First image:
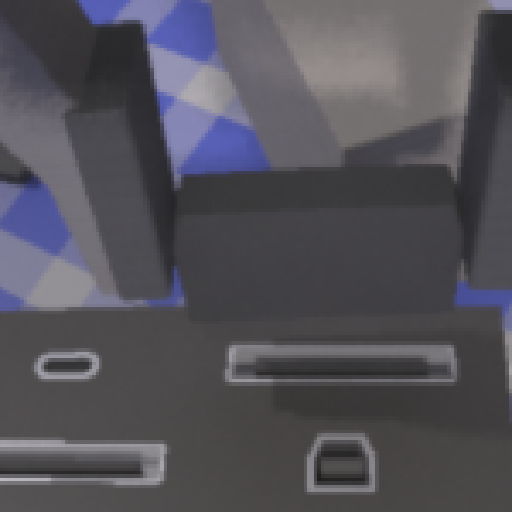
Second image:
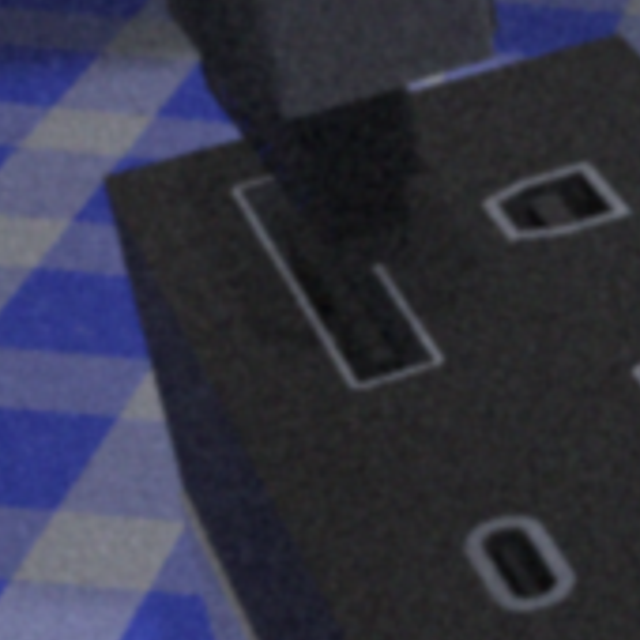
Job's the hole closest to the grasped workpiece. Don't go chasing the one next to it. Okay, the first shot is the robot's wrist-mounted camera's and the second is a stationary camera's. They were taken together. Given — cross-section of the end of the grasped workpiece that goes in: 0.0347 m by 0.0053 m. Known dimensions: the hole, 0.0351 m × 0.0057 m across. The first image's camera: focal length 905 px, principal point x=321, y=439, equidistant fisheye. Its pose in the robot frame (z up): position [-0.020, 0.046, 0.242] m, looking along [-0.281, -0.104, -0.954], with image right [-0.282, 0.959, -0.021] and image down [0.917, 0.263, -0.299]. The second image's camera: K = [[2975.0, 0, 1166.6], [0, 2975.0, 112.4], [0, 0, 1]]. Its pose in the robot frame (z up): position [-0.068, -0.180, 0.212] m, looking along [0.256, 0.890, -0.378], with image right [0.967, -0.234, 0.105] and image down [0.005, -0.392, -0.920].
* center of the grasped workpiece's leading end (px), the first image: x=322, y=321
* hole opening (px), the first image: x=341, y=363
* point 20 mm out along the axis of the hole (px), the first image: x=341, y=285
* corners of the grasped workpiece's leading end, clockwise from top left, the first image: x=207, y=312, x=436, y=303, x=440, y=332, x=205, y=341
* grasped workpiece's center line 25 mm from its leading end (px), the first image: x=316, y=207
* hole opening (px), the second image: x=331, y=270
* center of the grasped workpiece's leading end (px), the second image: x=307, y=167
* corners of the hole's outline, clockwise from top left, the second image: x=237, y=189, x=308, y=169, x=436, y=361, x=358, y=386
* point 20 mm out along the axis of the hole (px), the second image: x=279, y=35
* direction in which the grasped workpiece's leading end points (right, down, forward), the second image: [0.05, 0.88, 0.47]
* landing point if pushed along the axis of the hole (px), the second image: x=334, y=289
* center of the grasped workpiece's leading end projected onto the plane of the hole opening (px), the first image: x=323, y=360
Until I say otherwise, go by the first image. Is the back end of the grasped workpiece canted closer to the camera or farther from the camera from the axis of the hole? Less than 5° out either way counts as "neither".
neither
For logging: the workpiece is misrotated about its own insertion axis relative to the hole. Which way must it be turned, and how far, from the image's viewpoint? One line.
clockwise 2.1 degrees
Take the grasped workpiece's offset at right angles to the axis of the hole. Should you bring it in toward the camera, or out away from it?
In toward the camera
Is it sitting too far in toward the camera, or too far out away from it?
Too far out away from it
